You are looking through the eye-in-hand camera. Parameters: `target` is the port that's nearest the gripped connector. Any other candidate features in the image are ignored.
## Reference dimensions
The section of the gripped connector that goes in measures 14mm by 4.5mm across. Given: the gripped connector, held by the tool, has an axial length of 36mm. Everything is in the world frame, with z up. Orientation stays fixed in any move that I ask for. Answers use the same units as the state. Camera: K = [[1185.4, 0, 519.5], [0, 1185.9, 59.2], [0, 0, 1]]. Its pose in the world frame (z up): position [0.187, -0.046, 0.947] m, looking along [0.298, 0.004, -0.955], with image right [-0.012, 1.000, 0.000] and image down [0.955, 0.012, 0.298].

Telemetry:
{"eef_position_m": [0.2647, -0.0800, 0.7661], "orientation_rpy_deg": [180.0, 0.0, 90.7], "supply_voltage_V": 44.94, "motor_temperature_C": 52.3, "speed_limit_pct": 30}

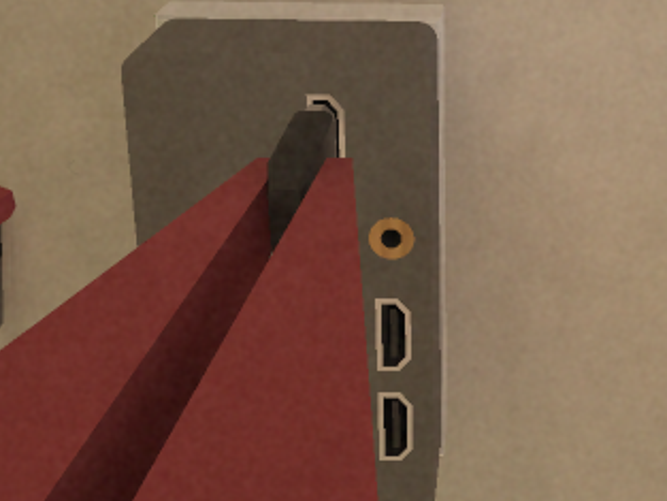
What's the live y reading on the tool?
-0.0800

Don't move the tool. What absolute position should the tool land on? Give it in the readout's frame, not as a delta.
[0.2647, -0.0800, 0.7661]

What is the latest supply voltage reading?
44.94 V
